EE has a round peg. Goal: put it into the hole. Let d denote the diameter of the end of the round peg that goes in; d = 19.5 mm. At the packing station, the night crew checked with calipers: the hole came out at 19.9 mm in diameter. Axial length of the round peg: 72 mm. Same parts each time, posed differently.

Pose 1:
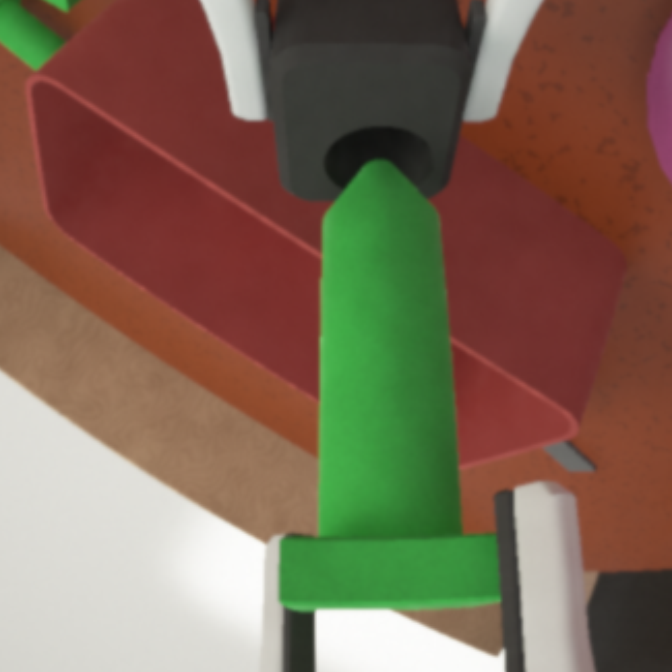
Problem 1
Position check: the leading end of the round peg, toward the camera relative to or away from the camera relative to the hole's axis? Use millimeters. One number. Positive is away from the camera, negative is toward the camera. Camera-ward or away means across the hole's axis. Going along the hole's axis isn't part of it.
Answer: 0.0

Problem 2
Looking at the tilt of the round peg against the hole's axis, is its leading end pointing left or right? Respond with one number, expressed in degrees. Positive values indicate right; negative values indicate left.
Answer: 0

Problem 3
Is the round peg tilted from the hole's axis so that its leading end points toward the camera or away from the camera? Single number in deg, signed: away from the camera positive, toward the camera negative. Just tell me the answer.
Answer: 0

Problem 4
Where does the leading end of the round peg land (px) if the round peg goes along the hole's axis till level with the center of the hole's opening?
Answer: (378, 163)

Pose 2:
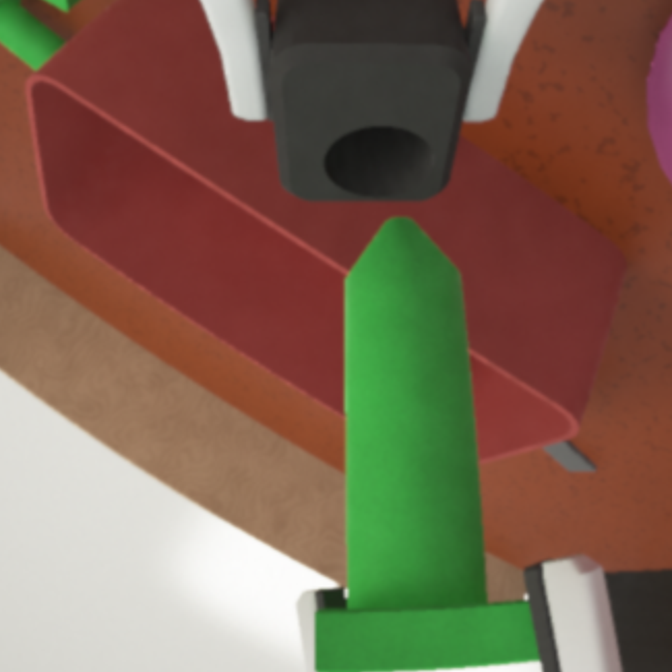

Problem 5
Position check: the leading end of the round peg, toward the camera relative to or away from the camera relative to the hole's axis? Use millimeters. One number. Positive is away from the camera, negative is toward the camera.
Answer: 5.5

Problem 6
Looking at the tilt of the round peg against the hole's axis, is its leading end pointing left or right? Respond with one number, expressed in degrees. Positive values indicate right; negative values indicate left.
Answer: 0

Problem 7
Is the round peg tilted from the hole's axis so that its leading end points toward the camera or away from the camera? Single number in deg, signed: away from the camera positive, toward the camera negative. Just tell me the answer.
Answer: 0

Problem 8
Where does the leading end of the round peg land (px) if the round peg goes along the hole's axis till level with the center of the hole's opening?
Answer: (396, 181)

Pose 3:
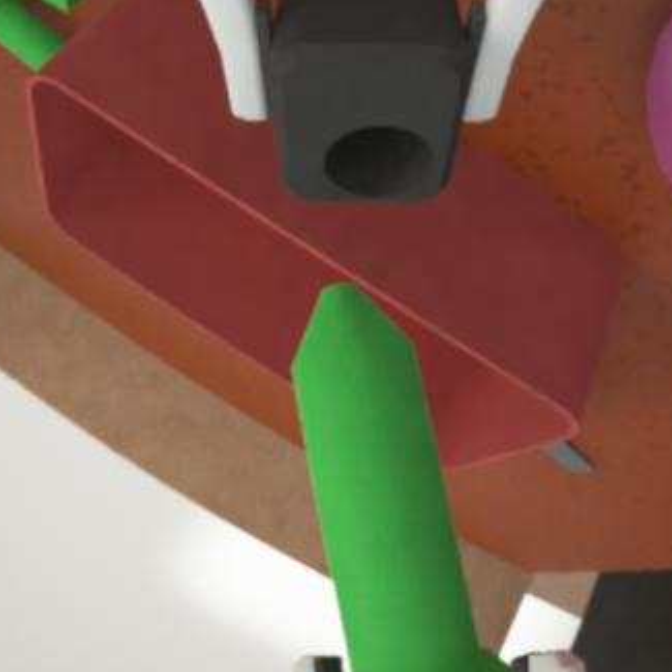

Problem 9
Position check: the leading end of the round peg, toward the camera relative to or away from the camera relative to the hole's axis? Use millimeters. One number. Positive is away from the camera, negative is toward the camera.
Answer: 3.3

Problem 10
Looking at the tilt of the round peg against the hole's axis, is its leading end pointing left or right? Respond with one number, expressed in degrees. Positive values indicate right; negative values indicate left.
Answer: -10

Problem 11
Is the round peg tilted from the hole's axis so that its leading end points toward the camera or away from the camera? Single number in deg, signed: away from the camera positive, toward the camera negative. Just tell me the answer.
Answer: -10

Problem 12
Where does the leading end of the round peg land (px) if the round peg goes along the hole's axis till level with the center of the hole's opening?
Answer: (338, 176)

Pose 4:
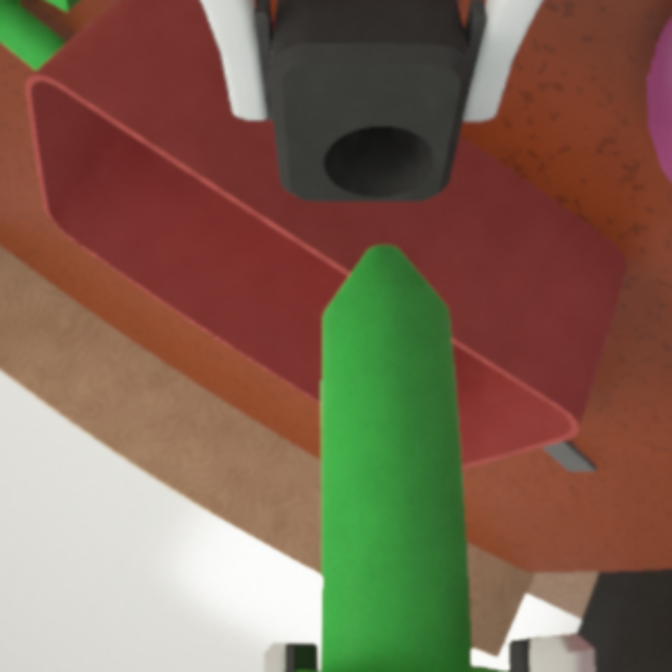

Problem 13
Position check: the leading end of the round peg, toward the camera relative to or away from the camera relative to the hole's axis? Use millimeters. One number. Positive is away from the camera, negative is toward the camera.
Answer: 0.0

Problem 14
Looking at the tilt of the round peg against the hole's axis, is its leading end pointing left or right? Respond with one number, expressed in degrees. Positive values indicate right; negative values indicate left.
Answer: 0

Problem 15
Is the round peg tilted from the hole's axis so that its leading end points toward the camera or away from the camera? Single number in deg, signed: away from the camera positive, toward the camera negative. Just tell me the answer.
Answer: 0

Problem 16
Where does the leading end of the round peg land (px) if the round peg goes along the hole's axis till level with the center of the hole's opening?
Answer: (379, 163)

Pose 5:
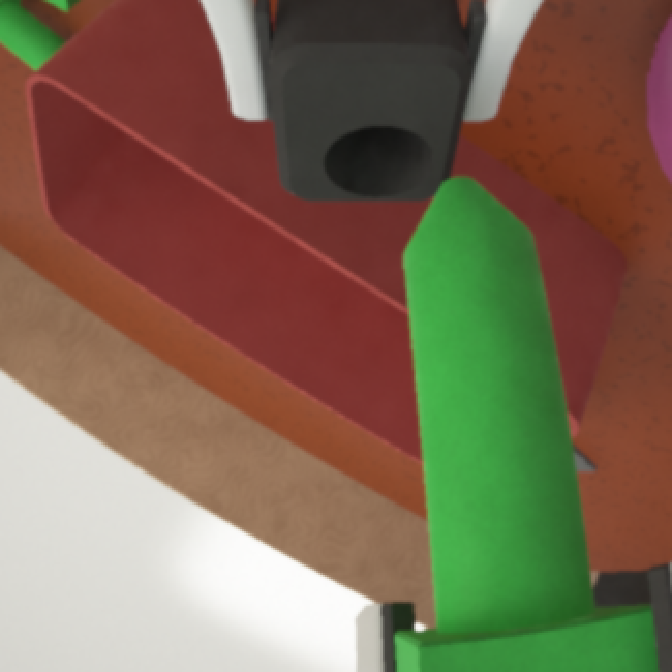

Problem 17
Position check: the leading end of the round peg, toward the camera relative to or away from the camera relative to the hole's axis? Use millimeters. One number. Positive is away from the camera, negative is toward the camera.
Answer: -8.3

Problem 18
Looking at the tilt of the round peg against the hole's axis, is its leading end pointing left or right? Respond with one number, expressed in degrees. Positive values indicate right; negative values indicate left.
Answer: -2

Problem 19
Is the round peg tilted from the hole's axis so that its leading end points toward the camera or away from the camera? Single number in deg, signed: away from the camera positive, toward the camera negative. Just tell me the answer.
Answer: -3

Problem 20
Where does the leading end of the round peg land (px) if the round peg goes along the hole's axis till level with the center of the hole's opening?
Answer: (449, 125)

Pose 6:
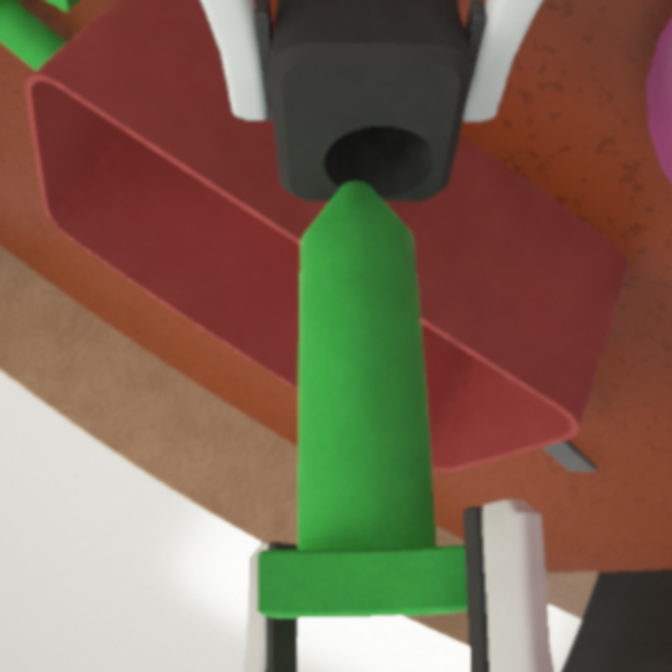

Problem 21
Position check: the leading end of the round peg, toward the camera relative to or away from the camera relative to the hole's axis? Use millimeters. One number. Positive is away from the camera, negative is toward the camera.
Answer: 4.5

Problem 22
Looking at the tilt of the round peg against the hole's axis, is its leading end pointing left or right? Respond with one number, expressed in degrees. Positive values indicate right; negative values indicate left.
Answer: -1

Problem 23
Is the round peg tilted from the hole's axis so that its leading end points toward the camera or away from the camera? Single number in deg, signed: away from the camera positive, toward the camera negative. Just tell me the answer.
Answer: 0

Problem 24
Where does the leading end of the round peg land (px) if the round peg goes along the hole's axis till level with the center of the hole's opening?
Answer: (355, 180)

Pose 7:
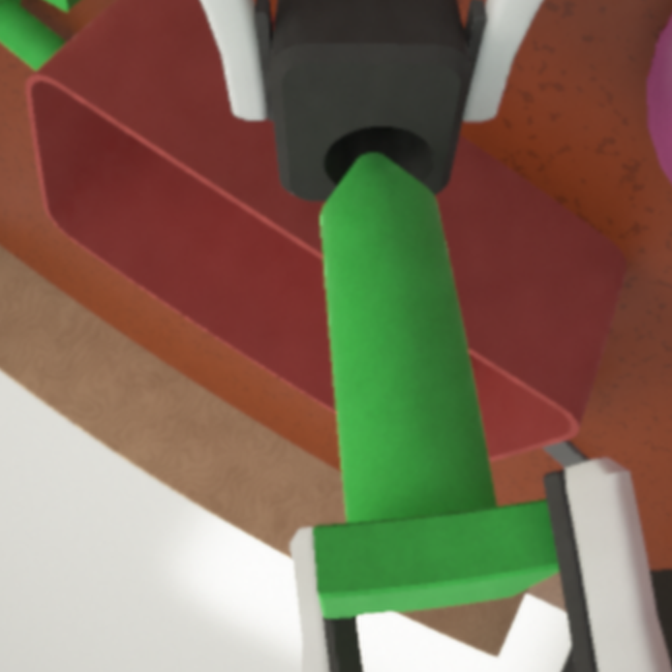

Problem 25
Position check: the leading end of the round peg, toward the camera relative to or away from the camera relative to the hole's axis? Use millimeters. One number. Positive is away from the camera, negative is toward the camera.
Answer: -1.3

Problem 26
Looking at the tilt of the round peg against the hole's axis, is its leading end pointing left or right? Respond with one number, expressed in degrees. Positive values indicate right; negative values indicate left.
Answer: -5

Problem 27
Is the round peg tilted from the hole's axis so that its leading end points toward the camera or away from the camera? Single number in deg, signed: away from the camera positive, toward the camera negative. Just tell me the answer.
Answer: 3

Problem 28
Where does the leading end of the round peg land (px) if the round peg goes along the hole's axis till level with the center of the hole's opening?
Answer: (371, 159)
